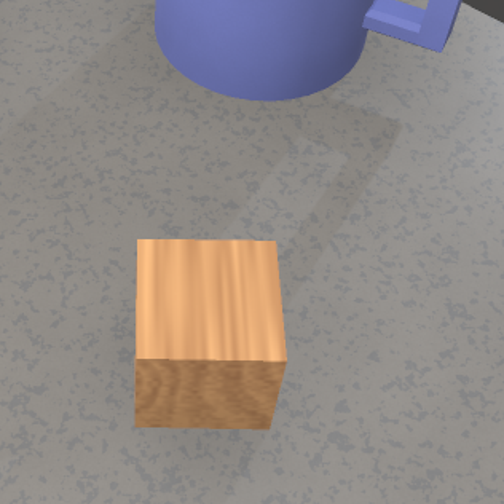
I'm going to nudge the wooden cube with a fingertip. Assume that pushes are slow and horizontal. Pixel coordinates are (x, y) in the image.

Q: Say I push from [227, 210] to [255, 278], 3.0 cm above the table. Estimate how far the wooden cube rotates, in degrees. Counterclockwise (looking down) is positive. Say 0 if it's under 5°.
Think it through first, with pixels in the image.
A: In the image, it goes mostly down.
The center of mass is at [204, 335]. Projected to the push's height, it's at [206, 313].
The push's line passes right of the center of mass.
Pushing down, right of the center of mass, turns it clockwise.
Answer: -21
